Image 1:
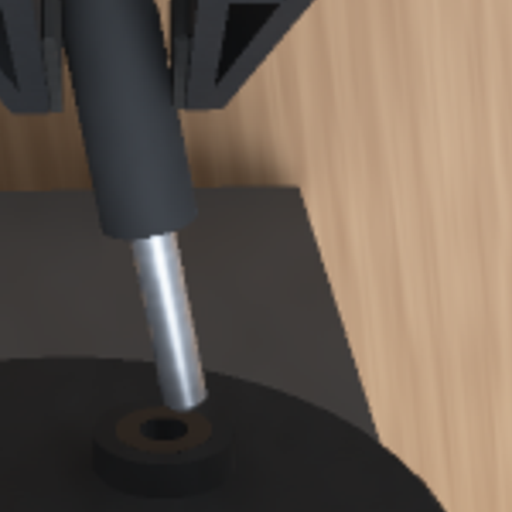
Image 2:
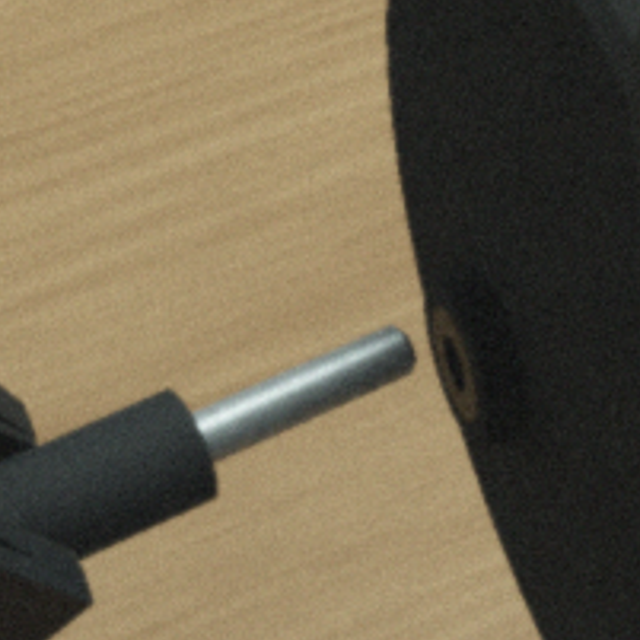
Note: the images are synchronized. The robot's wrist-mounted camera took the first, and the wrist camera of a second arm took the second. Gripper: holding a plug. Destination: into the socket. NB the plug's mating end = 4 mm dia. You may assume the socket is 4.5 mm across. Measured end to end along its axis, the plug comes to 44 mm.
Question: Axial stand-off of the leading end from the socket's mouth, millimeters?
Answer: 3.0 mm
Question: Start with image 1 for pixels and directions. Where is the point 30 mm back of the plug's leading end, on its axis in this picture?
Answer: (123, 91)
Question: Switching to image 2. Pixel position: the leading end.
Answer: (406, 346)
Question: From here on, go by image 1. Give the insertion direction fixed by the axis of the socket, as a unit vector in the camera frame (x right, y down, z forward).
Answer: [0.02, 0.97, 0.23]
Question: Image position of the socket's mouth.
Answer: (164, 429)
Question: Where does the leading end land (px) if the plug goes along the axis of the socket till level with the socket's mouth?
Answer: (186, 434)
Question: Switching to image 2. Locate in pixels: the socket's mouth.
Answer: (454, 364)
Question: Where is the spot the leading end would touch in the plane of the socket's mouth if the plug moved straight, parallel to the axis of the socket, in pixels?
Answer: (445, 335)
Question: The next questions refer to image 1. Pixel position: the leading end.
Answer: (186, 403)
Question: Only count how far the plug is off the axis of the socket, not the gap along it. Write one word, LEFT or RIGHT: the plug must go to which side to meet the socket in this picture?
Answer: LEFT
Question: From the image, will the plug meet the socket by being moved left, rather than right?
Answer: Yes
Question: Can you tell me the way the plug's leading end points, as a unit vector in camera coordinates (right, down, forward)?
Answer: [0.19, 0.95, 0.23]
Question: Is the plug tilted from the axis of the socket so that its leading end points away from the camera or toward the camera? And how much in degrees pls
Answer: 0°
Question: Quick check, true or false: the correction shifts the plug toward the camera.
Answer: False
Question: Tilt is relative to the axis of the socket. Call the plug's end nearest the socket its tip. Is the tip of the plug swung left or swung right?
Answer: It's swung right.
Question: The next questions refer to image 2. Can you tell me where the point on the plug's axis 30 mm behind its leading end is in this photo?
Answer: (40, 511)
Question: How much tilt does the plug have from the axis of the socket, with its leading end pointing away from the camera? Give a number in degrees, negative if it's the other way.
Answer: 6
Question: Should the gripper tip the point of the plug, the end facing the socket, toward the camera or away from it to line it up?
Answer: Toward the camera
